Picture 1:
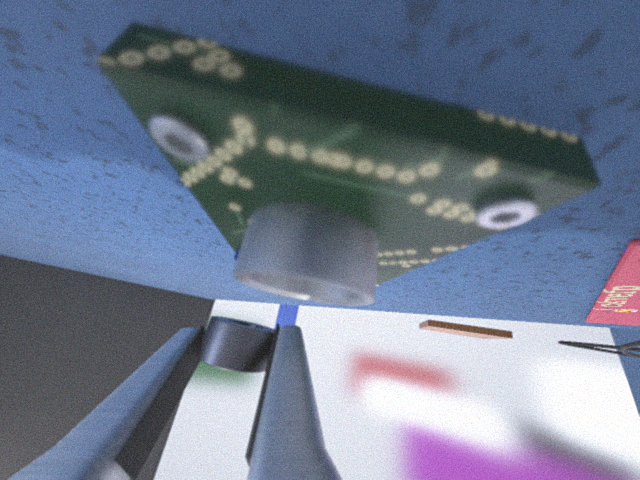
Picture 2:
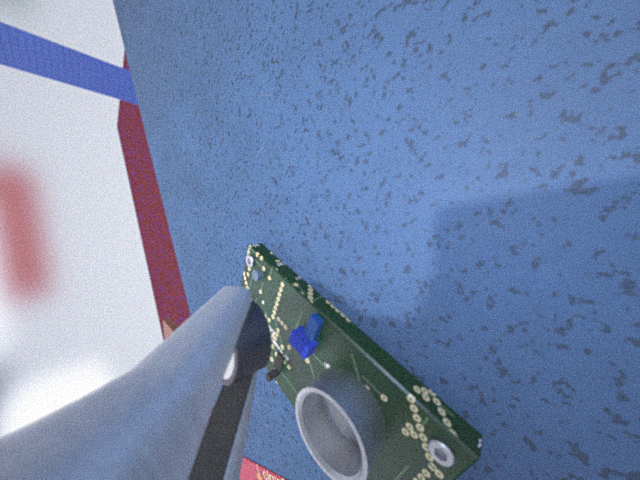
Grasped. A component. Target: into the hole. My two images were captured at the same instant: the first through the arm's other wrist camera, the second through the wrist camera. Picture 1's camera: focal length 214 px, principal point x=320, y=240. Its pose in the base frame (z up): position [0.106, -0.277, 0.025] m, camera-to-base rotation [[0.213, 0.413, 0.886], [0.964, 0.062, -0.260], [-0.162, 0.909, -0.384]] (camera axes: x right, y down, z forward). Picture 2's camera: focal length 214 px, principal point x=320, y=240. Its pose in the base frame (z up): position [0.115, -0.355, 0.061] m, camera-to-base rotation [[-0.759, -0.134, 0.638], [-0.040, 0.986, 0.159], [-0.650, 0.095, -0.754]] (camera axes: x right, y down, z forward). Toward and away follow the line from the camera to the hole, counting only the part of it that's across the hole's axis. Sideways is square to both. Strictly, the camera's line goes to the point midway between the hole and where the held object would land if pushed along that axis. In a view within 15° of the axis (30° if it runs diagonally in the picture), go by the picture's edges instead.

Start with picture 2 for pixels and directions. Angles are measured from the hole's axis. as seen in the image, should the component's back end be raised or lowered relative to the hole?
it should be lowered.
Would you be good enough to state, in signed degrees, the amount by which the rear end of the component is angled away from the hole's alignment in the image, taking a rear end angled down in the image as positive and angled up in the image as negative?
-4.2°
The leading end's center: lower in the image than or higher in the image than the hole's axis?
higher
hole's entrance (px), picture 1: x=303, y=291
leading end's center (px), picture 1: x=246, y=324
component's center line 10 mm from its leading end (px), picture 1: x=235, y=359
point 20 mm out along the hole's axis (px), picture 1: x=278, y=421
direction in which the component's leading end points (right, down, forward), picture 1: [0.23, -0.91, 0.33]
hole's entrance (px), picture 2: x=326, y=435
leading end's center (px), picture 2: x=252, y=333
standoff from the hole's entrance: 0.81 cm
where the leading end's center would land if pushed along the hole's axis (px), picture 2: x=272, y=323
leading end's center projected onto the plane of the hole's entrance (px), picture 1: x=254, y=297
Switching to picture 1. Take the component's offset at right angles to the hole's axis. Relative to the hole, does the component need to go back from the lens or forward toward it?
Forward toward the lens, 33.2 mm.
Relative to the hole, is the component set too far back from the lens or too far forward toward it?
Too far back from the lens, 33.2 mm.
